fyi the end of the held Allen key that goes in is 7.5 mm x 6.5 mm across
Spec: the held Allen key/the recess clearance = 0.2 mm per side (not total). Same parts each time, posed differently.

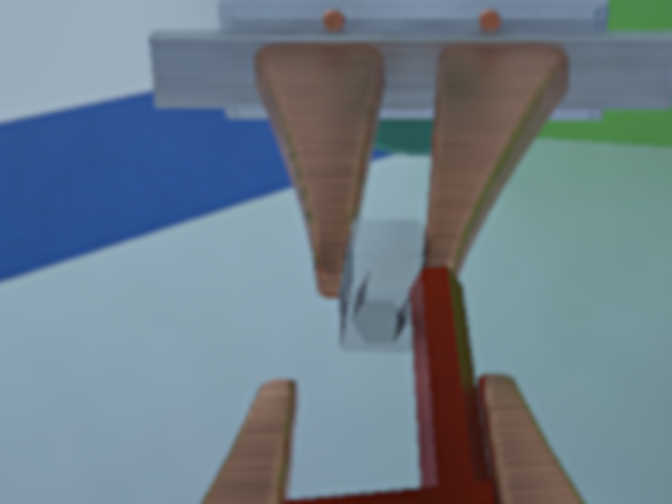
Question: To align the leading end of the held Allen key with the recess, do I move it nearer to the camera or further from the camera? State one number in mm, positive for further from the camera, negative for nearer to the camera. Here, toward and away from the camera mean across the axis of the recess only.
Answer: 7.3
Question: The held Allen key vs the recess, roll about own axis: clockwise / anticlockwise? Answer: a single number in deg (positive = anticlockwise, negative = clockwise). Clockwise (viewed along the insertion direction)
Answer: 4
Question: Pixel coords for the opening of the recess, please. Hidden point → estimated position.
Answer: (379, 322)
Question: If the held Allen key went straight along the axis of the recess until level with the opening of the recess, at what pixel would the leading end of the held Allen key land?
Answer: (436, 281)
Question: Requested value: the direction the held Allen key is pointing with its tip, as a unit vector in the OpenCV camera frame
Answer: [-0.04, -0.39, 0.92]
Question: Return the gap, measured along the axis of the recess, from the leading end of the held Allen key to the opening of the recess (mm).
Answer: 1.4

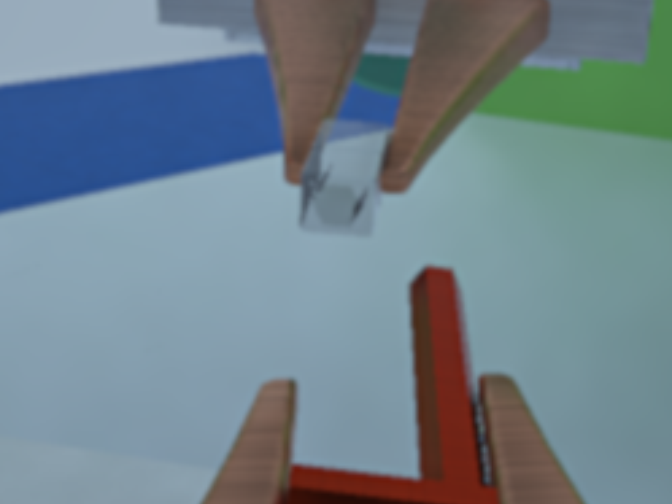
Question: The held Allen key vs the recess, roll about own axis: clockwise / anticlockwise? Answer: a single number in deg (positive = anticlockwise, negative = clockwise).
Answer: -6
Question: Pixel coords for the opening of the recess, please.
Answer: (336, 205)
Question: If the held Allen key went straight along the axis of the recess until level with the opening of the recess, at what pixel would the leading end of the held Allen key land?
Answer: (444, 219)
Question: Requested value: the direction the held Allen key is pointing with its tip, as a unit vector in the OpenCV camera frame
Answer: [-0.04, -0.39, 0.92]
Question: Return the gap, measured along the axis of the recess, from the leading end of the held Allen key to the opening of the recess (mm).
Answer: 21.5

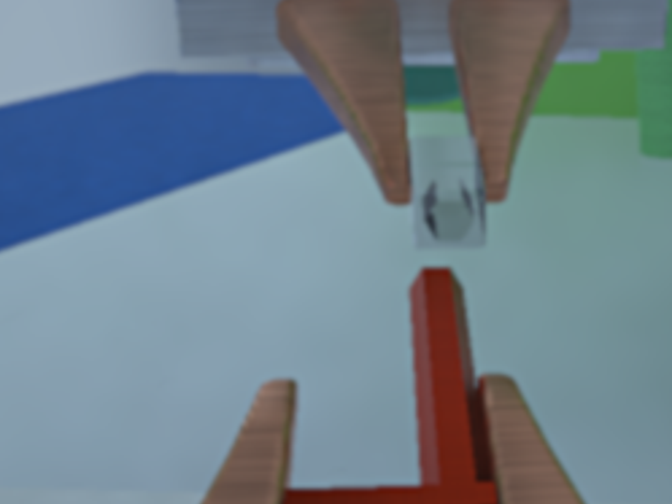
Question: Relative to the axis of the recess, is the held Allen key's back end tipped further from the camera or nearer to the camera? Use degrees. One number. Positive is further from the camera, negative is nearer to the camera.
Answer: 0
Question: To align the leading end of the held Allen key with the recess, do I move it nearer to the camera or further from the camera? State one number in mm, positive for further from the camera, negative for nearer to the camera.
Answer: 2.4
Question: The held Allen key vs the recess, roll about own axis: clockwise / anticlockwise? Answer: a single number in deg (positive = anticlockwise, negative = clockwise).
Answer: 0
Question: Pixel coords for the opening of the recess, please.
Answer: (449, 221)
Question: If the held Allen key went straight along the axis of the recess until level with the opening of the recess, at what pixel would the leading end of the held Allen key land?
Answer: (428, 209)
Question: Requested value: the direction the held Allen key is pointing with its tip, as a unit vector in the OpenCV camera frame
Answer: [-0.04, -0.39, 0.92]
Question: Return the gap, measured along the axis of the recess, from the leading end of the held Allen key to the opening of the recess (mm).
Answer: 24.9

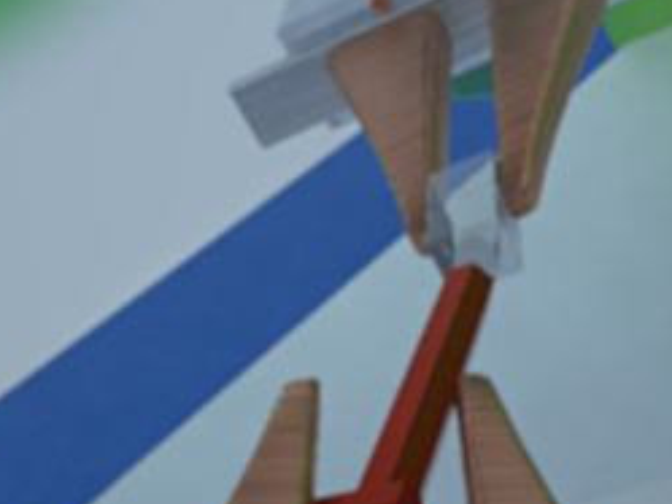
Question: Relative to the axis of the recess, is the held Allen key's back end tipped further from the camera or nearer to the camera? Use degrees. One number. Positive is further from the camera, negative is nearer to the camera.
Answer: -1
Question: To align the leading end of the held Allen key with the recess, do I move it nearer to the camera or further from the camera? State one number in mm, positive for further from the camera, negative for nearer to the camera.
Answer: 1.3
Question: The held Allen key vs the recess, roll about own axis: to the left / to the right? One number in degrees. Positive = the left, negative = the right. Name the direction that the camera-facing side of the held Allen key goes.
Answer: -3
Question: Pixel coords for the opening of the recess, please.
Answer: (474, 258)
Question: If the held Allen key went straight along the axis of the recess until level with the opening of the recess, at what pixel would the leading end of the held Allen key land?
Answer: (470, 250)
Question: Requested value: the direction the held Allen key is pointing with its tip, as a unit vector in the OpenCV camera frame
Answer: [0.22, -0.41, 0.89]
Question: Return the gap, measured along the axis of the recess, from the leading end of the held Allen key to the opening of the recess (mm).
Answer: 9.5

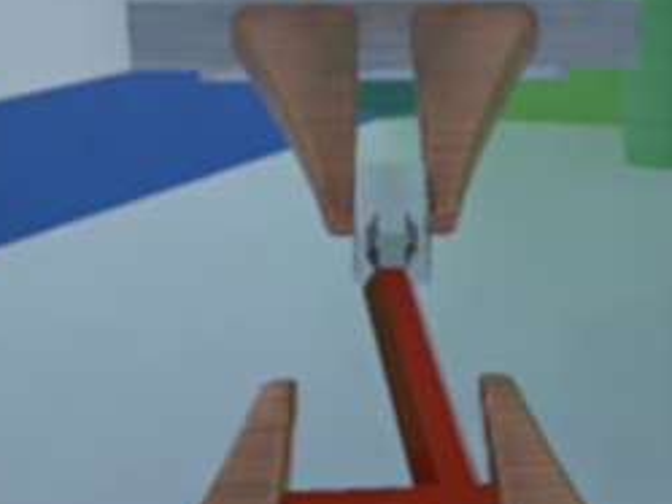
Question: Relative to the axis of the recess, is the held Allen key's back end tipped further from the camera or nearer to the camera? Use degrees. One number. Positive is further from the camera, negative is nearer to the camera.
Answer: 1
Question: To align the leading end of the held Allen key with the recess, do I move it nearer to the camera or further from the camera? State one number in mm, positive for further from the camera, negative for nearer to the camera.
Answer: 1.5
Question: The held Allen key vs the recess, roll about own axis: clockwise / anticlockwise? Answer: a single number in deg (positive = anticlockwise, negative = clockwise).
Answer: -4
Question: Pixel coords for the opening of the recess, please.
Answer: (392, 255)
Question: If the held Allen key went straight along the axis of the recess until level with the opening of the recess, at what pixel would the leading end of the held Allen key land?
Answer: (387, 246)
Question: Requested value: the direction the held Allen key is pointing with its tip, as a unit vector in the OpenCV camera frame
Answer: [-0.16, -0.39, 0.90]
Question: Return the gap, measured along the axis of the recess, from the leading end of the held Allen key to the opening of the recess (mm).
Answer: 12.1

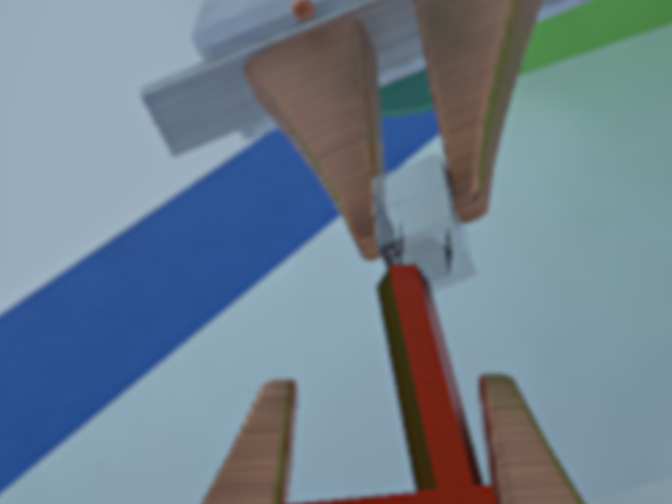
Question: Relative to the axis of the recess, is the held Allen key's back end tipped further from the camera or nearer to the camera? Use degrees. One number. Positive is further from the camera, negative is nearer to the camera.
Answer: 1
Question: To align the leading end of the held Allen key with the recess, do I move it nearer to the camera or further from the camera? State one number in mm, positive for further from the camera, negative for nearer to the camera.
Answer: -1.2
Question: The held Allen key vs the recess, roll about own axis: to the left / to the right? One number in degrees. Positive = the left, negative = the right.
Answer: -21
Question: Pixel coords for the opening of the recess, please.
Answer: (426, 261)
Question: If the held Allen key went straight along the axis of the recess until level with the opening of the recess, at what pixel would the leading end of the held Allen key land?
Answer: (401, 272)
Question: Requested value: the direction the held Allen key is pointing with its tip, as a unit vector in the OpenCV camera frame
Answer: [-0.13, -0.41, 0.90]
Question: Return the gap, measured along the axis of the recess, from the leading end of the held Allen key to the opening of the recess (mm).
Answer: 3.2

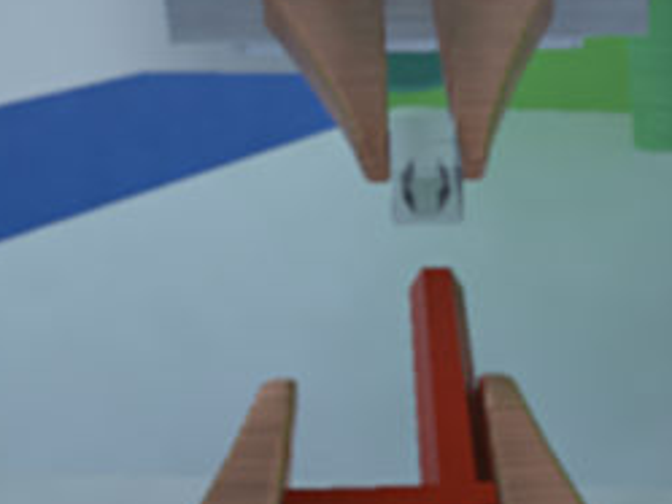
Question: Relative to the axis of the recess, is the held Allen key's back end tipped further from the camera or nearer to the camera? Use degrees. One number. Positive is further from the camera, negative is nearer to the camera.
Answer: 0
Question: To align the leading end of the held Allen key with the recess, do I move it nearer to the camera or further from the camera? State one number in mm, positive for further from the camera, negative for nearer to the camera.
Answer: 0.0
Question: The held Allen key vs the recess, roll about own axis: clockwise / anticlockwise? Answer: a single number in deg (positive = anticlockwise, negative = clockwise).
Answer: 0
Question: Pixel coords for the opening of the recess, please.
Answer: (427, 197)
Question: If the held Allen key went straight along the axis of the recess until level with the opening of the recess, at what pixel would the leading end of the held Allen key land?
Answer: (427, 197)
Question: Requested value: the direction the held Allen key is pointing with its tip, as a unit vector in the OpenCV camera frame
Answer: [-0.04, -0.39, 0.92]
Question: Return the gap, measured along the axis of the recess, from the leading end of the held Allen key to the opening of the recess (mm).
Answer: 29.6

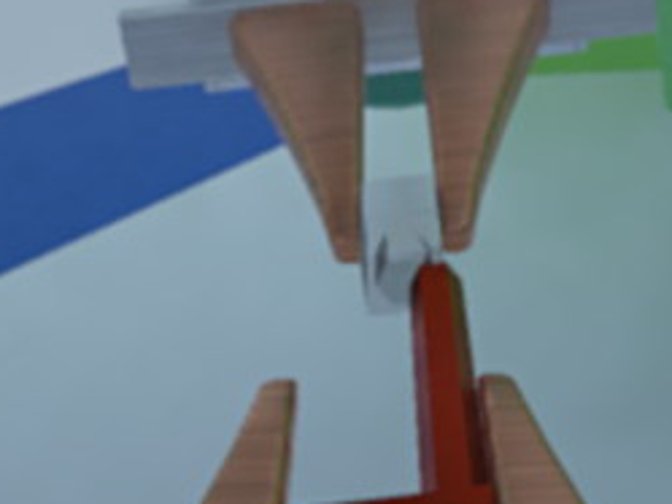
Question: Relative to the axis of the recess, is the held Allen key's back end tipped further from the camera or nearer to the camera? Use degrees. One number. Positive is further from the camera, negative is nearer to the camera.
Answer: -1
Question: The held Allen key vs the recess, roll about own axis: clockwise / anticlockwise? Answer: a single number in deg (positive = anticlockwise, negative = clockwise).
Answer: 1
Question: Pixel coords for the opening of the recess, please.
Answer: (404, 282)
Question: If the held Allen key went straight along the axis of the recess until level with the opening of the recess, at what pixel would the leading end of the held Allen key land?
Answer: (435, 281)
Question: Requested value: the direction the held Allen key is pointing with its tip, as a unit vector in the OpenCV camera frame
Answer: [-0.04, -0.41, 0.91]
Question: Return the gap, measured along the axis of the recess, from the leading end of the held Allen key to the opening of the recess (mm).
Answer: 0.2
